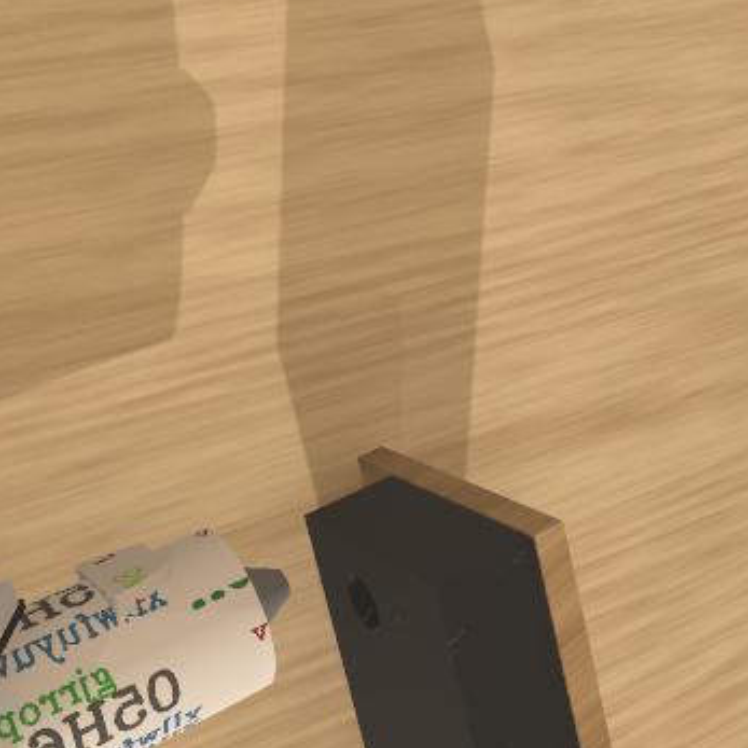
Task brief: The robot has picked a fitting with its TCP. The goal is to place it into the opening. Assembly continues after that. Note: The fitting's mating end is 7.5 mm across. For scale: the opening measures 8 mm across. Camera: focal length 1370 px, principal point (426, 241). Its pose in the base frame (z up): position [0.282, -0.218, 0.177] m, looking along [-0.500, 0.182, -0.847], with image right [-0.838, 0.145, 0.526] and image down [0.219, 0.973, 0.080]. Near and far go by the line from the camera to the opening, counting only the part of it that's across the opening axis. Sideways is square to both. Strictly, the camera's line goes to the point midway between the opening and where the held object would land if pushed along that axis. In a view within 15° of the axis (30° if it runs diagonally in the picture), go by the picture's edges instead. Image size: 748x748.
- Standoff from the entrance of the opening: 10.7 mm
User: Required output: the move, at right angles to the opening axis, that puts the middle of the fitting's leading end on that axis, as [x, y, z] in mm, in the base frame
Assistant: [-0.7, 8.6, -1.9]
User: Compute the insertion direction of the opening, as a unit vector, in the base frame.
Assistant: [-1.00, -0.09, 0.00]
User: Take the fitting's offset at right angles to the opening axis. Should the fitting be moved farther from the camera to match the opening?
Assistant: Yes
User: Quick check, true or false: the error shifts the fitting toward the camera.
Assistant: True
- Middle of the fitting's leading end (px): (283, 582)
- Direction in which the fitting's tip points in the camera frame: [0.82, -0.30, 0.49]
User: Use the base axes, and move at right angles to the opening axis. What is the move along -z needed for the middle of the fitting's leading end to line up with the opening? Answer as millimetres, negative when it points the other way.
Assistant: 1.9
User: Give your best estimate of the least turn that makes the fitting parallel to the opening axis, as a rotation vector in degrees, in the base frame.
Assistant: [0, 1, 0]
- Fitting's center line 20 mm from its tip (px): (137, 653)
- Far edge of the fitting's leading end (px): (279, 585)
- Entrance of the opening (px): (363, 603)
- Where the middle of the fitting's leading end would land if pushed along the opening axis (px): (355, 547)
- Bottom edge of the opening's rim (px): (376, 631)
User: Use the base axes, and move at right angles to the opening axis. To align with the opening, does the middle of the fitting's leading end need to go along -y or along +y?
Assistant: +y
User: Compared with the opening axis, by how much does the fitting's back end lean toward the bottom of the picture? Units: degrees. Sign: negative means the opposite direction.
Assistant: 0.0
